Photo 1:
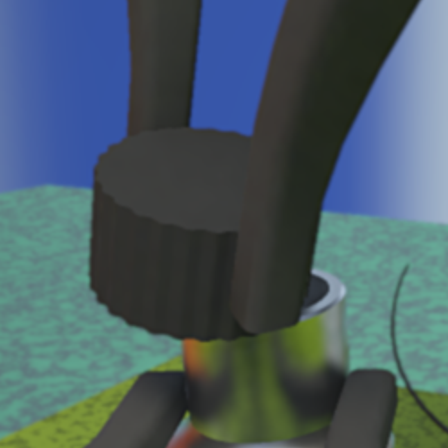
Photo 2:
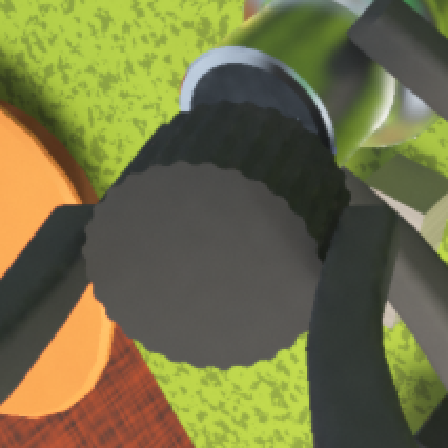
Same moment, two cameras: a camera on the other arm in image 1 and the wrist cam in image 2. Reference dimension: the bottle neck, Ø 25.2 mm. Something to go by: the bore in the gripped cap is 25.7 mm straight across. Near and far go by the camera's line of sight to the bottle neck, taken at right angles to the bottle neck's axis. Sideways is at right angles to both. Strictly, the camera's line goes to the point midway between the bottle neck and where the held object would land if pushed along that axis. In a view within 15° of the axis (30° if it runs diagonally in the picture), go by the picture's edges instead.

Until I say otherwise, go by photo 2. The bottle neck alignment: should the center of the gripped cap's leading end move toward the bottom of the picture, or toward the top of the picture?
Up

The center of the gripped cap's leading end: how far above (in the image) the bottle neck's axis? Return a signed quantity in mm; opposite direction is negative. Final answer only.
-6.1

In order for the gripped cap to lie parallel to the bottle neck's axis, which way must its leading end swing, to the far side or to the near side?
Near side

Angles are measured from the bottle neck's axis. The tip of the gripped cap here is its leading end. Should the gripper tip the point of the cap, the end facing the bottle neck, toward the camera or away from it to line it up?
Toward the camera

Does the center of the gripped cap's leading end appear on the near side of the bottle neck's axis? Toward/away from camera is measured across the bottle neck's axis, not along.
No
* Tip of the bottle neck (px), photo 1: (261, 293)
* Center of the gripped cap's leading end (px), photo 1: (202, 278)
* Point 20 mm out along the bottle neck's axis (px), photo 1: (249, 167)
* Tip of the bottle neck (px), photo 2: (254, 129)
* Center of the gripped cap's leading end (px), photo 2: (242, 199)
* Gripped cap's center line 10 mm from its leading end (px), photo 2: (220, 238)
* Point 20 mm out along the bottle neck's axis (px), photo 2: (166, 208)
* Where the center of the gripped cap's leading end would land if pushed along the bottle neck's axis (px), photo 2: (261, 181)
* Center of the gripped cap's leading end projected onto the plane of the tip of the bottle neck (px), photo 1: (205, 308)
